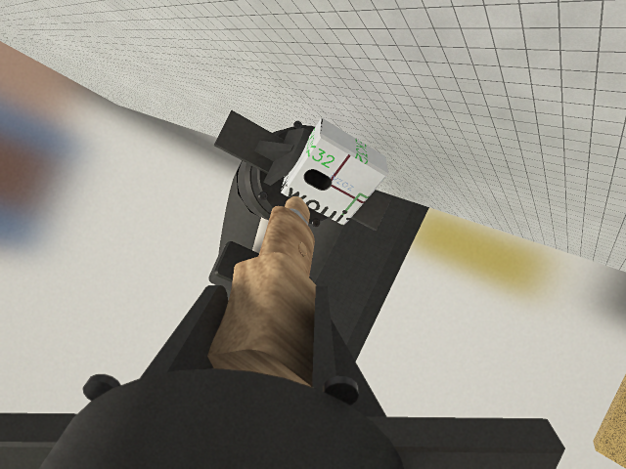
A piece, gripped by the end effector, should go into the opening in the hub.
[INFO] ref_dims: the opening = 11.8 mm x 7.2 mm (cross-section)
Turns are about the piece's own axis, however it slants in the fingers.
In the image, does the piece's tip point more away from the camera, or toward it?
Away

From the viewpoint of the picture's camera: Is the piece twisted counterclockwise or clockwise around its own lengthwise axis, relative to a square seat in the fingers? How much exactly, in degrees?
29.4° counterclockwise

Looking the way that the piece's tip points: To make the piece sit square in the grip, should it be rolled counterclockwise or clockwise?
Clockwise

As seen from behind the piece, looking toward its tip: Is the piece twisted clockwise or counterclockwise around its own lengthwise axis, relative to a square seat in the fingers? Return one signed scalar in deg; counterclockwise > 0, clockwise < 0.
29.4

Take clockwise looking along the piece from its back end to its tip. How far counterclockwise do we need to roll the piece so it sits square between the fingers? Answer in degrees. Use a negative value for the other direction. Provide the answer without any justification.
-29.4
